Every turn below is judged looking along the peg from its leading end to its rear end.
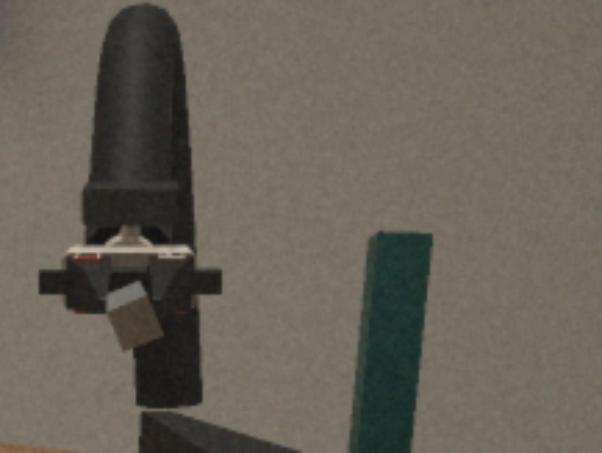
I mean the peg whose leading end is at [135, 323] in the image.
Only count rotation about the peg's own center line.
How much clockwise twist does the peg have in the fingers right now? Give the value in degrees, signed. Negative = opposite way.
-24
